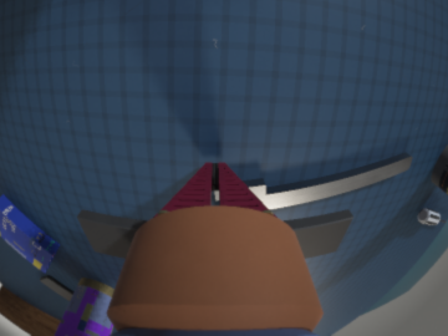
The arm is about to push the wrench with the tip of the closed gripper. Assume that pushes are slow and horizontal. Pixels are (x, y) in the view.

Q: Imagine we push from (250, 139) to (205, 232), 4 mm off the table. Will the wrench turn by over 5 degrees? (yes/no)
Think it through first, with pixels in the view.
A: In the view, it goes mostly down.
The center of mass is at (323, 187).
The push's line passes left of the center of mass.
Pushing down, left of the center of mass, turns it counterclockwise.
Answer: yes
